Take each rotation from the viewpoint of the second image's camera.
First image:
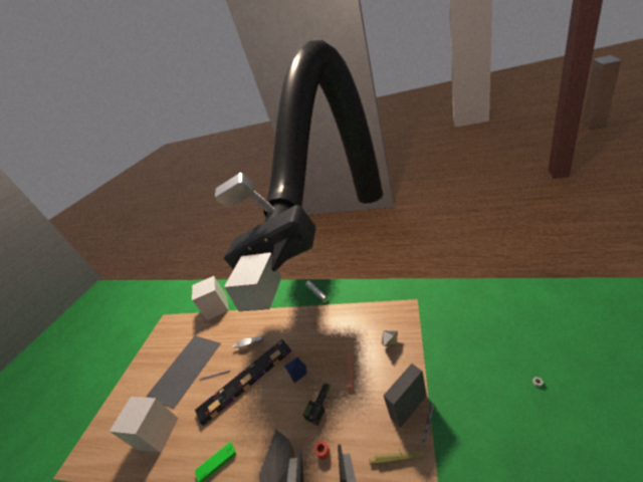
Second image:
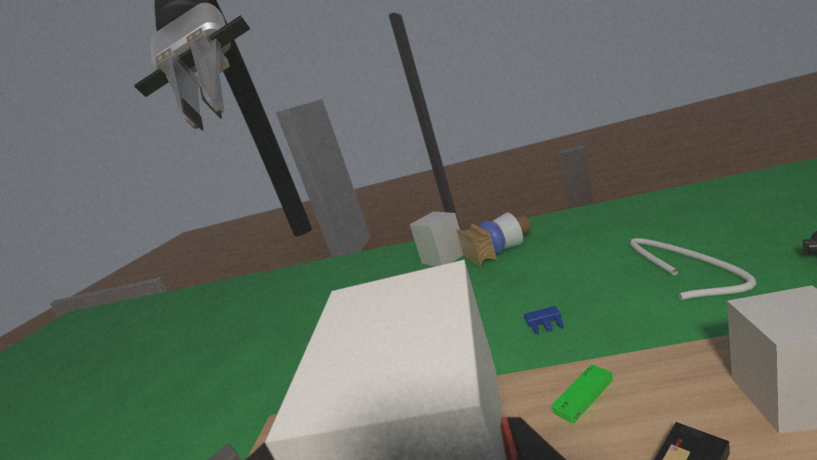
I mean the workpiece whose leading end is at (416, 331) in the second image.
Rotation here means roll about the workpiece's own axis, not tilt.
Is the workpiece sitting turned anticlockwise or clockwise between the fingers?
Anticlockwise

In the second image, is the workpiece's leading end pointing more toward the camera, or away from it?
Away

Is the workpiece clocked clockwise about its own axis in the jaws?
No
